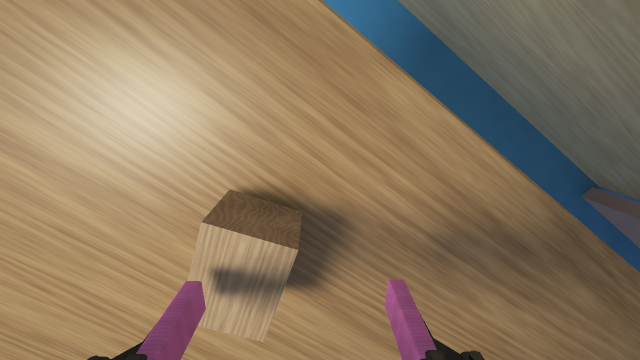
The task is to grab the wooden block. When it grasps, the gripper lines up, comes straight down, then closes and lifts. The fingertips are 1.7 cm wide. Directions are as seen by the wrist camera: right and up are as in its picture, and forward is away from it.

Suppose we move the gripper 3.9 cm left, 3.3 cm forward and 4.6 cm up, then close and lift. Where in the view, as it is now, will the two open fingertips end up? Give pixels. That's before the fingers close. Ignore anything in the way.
(167, 204) and (316, 204)

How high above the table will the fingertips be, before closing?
1.6 cm

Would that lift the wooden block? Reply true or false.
false

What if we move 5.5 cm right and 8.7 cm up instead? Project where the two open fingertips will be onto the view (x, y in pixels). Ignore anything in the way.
(306, 135) and (486, 136)
